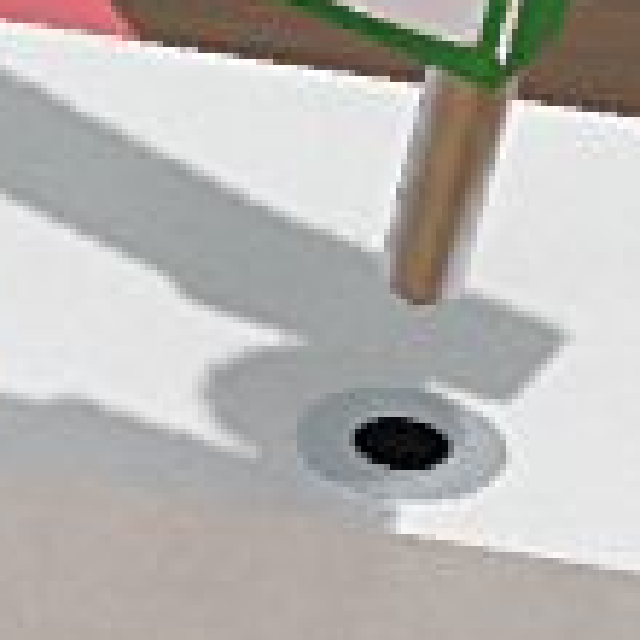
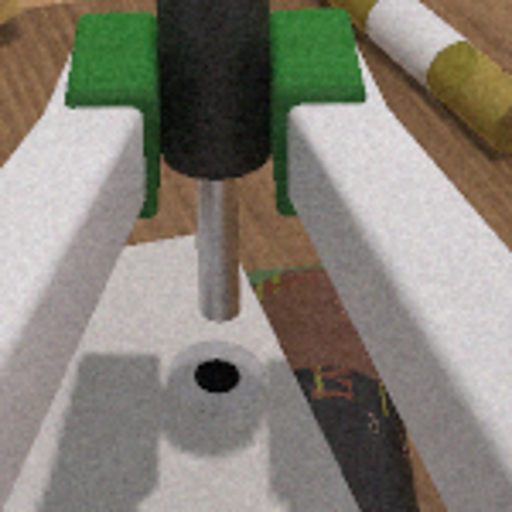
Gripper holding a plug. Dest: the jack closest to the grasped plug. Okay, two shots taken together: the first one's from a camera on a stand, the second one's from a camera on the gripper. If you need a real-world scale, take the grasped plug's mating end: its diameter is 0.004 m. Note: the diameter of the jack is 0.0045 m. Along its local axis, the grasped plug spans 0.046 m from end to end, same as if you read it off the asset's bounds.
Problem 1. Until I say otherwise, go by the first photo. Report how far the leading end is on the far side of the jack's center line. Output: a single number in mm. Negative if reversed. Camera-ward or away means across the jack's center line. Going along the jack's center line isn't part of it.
0.0
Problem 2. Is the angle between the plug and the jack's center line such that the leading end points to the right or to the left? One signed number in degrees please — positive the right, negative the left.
-7
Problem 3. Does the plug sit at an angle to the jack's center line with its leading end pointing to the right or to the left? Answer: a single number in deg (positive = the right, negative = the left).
-7
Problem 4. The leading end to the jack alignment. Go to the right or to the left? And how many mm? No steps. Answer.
0.0 mm
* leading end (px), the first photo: (418, 288)
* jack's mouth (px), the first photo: (401, 444)
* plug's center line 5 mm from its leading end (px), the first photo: (442, 192)
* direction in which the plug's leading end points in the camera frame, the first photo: [-0.18, 0.90, 0.40]
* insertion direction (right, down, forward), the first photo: [-0.06, 0.91, 0.40]
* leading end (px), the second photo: (219, 314)
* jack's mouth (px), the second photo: (217, 376)
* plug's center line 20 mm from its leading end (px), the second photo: (215, 131)
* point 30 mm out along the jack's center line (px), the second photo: (227, 127)
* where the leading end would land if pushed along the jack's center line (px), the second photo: (217, 376)
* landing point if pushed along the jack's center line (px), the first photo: (401, 444)
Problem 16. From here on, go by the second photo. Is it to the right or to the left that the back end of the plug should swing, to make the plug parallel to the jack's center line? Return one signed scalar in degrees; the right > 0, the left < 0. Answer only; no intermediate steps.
+3
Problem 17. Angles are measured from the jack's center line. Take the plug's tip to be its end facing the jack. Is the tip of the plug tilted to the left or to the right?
The tip is tilted to the right.
